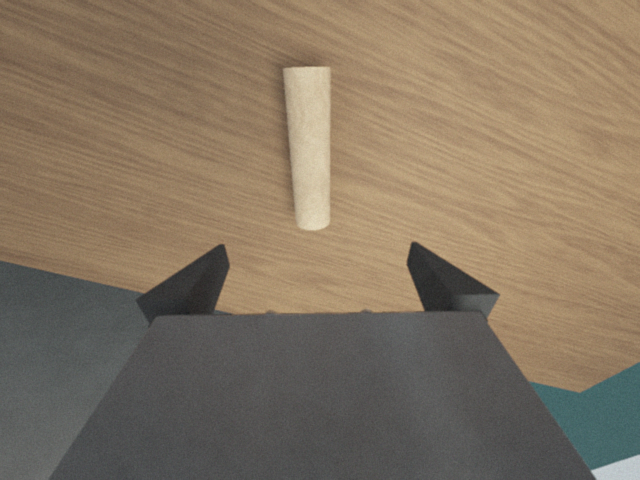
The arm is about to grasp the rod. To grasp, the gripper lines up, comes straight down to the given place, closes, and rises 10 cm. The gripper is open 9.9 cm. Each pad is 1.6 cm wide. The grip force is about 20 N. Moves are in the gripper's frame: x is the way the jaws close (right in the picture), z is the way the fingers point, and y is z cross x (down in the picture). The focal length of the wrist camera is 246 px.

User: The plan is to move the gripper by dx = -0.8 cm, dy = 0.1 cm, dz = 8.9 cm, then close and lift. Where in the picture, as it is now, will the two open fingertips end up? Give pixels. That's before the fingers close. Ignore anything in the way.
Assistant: (250, 192) and (366, 190)

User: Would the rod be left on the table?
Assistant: Yes
